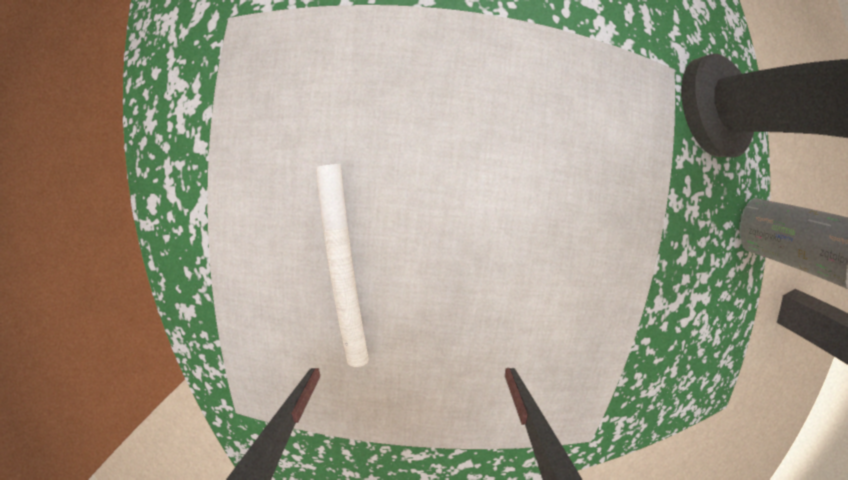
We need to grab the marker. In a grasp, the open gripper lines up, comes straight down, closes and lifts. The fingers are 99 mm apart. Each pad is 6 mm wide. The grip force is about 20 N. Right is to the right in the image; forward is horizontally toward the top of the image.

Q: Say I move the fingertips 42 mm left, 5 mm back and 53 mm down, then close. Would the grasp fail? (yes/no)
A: yes
